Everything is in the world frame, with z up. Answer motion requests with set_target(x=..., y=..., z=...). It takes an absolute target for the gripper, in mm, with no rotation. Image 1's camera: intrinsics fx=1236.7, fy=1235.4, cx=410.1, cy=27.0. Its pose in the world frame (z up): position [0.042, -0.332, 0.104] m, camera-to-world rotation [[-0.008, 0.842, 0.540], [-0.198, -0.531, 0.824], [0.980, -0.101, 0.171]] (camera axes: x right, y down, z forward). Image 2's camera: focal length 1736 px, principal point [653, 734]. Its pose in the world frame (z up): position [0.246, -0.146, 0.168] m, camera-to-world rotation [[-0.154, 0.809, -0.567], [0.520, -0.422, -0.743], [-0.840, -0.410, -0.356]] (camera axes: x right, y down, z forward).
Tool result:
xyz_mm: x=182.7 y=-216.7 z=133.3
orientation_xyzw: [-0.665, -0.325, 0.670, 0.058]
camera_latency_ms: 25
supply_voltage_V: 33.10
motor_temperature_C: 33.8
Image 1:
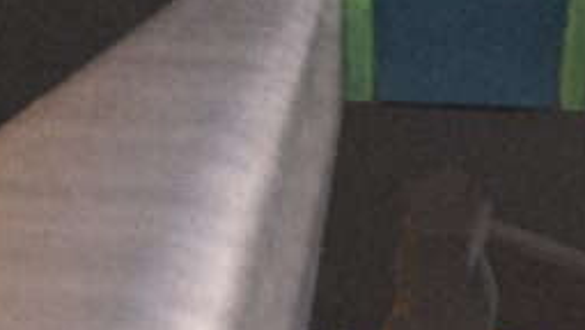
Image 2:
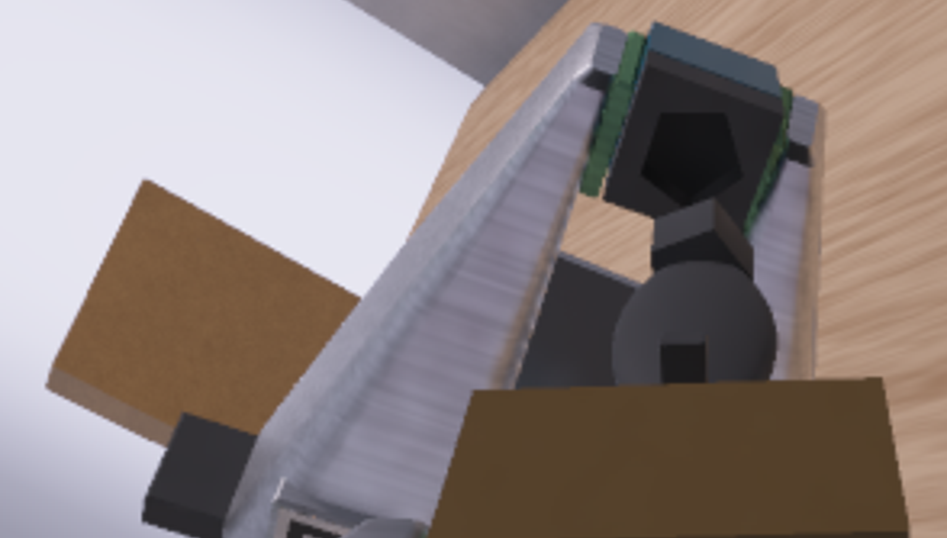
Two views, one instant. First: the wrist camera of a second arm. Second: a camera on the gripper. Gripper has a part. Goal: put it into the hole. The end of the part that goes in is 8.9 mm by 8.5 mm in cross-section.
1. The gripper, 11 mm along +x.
set_target(x=193.7, y=-216.7, z=133.3)
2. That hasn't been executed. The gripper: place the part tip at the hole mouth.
set_target(x=163.4, y=-223.0, z=133.3)
